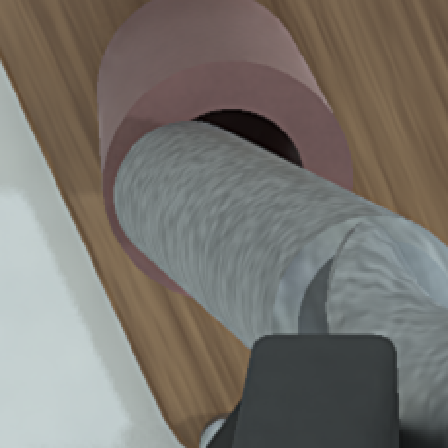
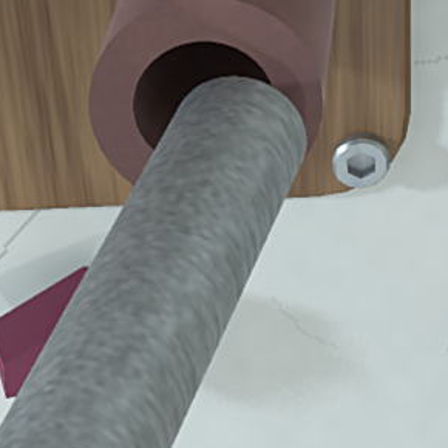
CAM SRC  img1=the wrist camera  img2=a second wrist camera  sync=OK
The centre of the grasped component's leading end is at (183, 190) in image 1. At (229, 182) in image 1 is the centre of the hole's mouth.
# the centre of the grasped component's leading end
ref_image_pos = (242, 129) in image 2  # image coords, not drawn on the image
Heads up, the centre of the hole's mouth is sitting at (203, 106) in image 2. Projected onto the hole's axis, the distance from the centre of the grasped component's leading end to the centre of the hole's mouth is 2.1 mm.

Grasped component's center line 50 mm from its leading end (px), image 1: (336, 293)
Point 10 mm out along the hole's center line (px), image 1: (237, 213)
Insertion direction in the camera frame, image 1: [-0.20, -0.18, 0.96]
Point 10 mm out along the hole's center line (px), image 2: (191, 158)
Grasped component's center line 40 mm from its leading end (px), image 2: (105, 399)
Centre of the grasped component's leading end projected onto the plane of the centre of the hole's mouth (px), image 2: (244, 118)
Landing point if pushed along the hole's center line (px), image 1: (182, 184)
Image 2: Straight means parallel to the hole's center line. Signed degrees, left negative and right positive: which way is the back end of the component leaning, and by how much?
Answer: -9°
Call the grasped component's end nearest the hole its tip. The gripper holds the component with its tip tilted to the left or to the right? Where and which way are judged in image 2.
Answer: The tip is tilted to the right.
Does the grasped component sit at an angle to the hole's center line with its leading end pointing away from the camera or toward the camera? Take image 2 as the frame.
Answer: Toward
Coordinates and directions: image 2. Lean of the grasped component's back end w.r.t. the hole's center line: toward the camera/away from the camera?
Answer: Away
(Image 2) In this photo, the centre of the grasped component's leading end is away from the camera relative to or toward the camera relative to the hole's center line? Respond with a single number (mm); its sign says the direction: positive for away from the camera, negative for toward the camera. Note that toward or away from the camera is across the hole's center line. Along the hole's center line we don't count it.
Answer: 0
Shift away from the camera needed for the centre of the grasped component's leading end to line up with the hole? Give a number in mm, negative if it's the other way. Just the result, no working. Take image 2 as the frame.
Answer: 0
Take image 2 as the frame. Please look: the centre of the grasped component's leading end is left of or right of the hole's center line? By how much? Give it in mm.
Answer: Right, 4 mm
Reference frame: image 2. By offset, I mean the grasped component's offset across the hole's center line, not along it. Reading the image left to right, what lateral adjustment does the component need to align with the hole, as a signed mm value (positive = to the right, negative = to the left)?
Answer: -4 mm
